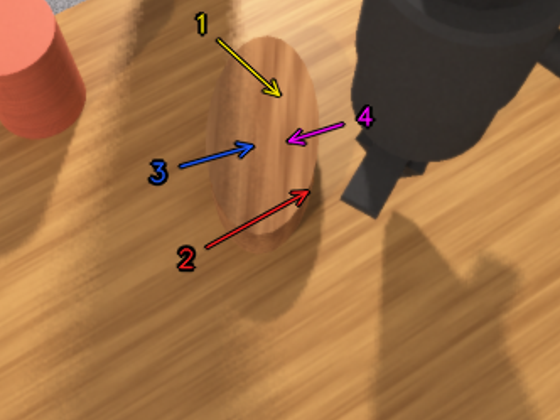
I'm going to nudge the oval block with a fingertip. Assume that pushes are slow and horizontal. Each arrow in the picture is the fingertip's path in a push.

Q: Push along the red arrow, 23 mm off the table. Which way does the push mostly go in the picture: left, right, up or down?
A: right

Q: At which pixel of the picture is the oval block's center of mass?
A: (262, 142)

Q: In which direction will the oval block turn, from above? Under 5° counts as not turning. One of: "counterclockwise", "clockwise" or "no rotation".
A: counterclockwise
